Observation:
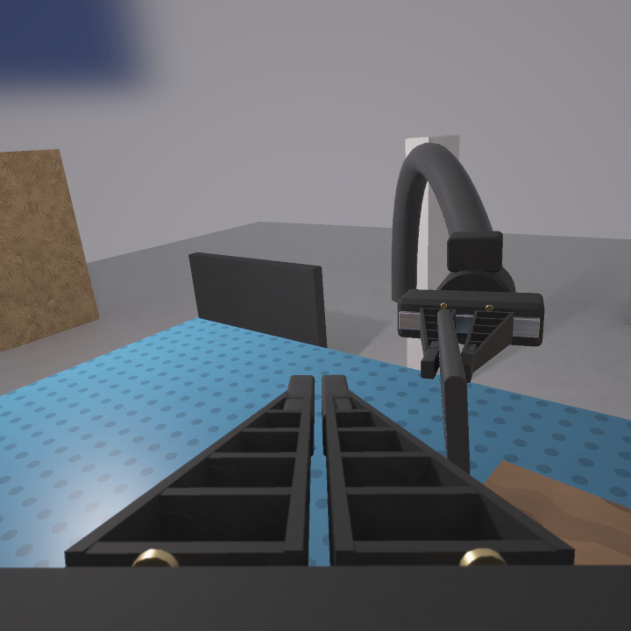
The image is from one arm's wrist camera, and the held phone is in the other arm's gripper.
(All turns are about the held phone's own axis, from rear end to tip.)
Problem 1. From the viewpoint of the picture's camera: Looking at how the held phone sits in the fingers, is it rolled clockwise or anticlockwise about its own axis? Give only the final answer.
Anticlockwise

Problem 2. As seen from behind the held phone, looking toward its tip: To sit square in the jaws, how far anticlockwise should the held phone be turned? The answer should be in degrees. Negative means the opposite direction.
3

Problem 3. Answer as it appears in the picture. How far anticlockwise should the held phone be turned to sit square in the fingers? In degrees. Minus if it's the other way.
-3
